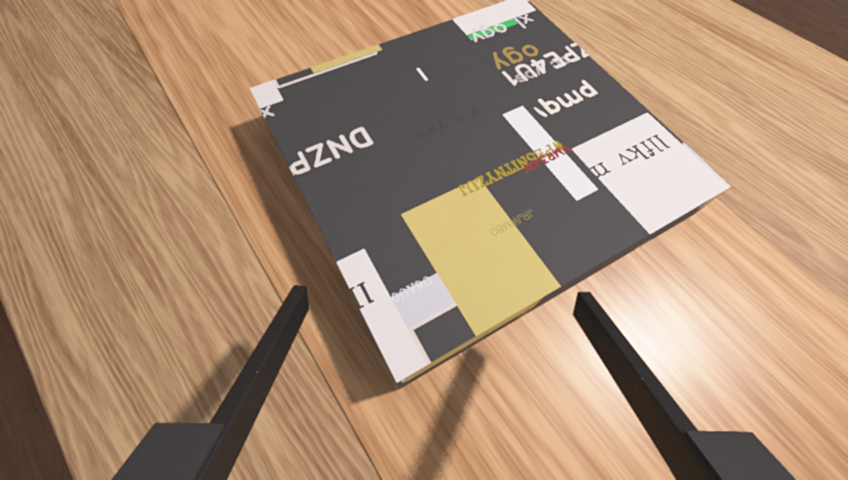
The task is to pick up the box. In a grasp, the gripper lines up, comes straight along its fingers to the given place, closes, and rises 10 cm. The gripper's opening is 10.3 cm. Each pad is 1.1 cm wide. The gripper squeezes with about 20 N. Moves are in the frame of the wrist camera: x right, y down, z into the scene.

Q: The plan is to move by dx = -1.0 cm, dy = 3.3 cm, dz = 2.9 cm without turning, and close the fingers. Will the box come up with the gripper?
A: No

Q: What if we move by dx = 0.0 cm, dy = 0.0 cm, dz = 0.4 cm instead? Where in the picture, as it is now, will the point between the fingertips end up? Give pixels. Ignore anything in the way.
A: [441, 297]

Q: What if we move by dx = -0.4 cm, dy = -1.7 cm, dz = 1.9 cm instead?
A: [430, 254]
